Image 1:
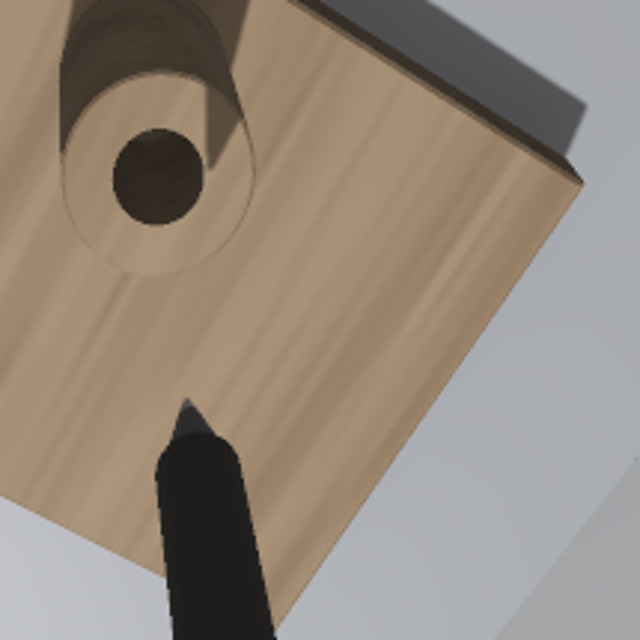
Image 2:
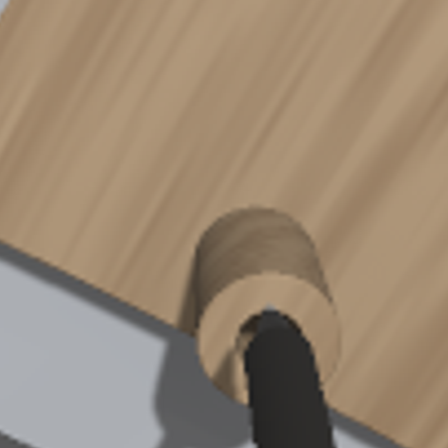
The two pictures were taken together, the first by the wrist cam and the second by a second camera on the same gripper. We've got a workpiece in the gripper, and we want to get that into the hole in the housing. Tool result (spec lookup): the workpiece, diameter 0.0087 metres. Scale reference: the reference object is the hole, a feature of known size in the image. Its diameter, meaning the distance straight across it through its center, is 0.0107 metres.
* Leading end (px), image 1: (186, 402)
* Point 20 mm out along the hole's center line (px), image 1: (167, 236)
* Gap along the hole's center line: 27.7 mm
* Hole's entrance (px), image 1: (158, 177)
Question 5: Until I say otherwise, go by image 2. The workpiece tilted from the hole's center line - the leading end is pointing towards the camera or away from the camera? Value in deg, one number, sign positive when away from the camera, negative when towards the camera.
-2
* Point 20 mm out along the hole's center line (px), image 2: (278, 389)
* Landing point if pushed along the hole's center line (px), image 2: (257, 250)
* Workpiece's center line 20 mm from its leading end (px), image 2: (279, 361)
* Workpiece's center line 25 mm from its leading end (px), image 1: (201, 497)
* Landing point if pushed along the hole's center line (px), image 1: (172, 309)
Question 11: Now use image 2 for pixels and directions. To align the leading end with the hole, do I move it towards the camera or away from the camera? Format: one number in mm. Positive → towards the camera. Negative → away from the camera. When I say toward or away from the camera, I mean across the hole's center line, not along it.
-15.2
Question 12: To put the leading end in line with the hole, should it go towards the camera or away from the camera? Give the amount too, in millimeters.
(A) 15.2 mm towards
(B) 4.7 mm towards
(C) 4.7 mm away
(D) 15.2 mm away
D
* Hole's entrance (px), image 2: (269, 342)
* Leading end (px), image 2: (268, 305)
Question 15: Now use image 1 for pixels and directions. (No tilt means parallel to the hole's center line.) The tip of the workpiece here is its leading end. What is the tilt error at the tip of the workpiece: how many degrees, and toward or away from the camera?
2° away from the camera
